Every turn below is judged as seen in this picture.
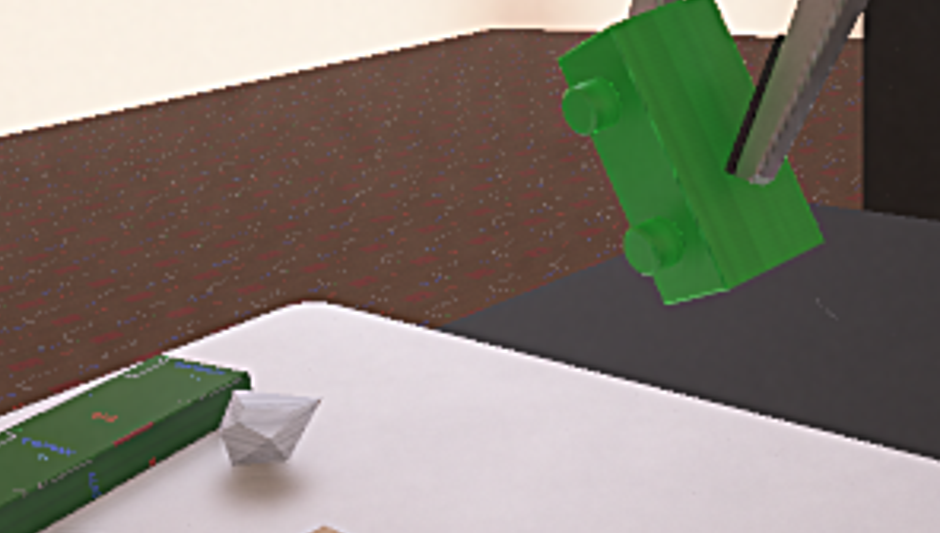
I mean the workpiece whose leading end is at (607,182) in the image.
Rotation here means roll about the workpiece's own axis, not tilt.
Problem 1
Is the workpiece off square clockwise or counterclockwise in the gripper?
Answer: counterclockwise

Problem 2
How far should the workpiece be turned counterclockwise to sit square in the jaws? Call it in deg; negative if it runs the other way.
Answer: -29
